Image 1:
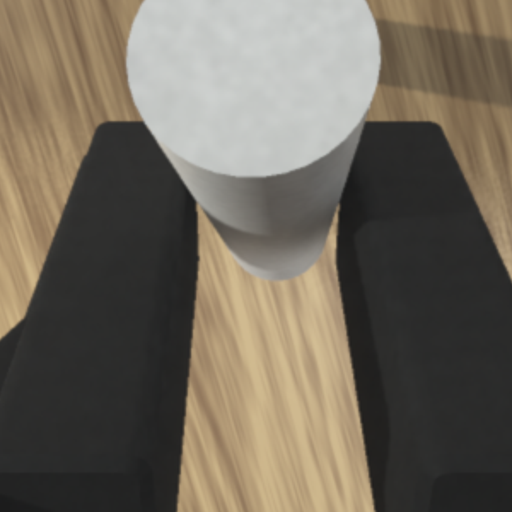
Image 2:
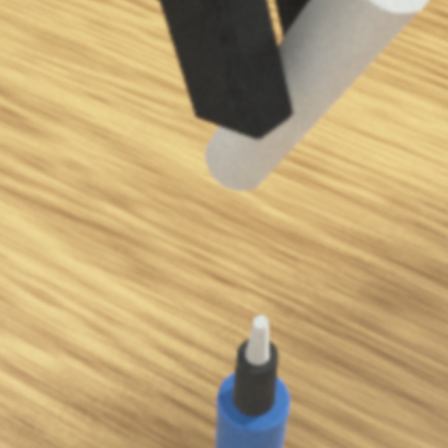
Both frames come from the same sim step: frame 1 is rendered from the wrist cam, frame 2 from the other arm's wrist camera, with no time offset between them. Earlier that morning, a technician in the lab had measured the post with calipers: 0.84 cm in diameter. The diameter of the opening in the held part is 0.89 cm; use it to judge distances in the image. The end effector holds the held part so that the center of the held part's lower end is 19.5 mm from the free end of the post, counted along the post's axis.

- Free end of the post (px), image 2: (260, 321)
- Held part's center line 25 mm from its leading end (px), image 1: (269, 180)
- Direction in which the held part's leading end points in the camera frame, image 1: [0.06, 0.32, 0.95]
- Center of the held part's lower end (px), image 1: (276, 229)
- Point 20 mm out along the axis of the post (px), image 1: (368, 76)
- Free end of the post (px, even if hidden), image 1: (348, 62)

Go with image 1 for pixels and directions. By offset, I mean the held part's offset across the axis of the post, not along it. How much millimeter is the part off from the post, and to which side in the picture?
9.5 mm to the left
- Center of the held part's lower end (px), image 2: (236, 161)
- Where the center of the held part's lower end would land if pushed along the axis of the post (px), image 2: (233, 236)

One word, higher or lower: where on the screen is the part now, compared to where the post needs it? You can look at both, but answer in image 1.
lower

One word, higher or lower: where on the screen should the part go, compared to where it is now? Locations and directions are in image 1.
higher
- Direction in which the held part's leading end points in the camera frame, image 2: [-0.31, 0.25, 0.92]
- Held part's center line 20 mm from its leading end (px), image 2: (283, 102)

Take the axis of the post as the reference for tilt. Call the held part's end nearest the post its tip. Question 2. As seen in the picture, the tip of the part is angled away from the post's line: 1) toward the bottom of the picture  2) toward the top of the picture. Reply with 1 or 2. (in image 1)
1

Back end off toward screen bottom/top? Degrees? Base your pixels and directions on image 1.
Toward screen top, 24.9°
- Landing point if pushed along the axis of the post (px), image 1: (274, 187)
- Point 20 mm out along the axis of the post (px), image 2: (267, 249)
